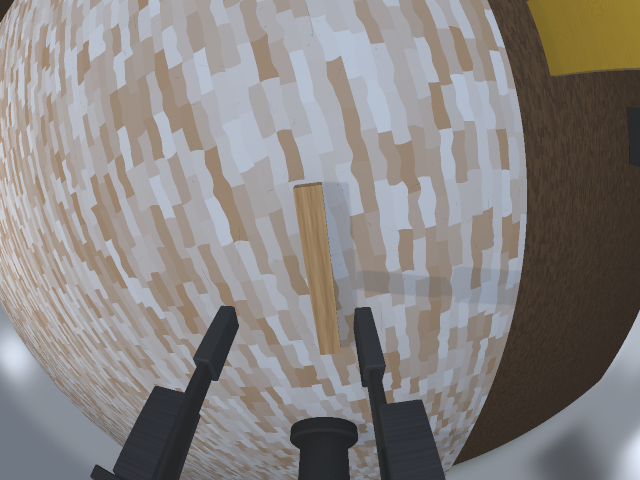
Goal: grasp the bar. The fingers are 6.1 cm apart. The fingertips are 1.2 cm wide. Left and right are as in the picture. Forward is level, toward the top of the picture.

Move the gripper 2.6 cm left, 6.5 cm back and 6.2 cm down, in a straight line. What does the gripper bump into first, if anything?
The bar

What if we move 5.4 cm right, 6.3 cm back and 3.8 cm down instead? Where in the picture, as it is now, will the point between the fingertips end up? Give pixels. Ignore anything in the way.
(372, 348)

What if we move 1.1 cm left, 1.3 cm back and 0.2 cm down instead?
(276, 334)

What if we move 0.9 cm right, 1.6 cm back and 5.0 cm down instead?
(314, 291)
